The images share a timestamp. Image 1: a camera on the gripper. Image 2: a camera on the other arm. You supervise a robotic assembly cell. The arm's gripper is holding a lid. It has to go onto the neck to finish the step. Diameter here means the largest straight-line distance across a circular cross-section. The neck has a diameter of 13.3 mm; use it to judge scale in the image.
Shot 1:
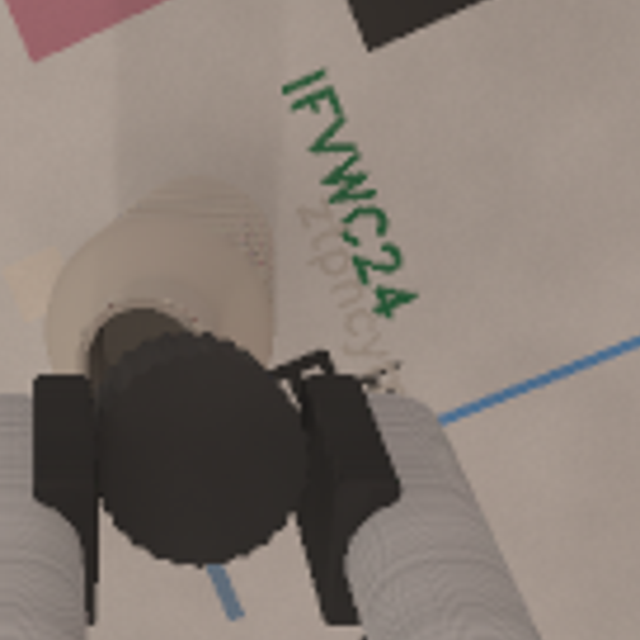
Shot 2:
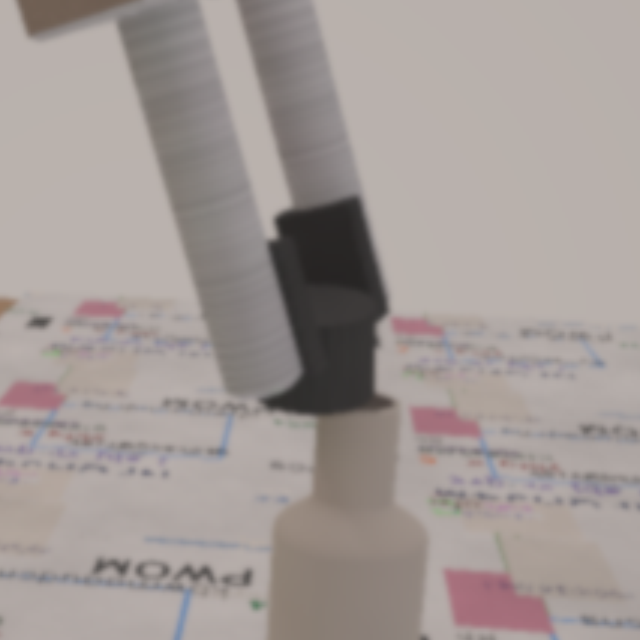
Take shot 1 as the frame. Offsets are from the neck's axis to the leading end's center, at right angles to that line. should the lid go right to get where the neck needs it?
no
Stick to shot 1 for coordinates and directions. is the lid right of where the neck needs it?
yes
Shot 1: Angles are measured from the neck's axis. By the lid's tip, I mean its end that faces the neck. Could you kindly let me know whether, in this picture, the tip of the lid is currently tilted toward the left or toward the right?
The tip is tilted toward the left.
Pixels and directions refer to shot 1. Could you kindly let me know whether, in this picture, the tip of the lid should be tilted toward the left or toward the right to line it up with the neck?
The tip should be tilted toward the right.
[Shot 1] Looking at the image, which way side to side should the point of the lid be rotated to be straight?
Right
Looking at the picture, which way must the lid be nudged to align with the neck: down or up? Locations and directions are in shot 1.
Up
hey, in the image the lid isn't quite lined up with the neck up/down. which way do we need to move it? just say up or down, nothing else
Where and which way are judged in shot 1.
up
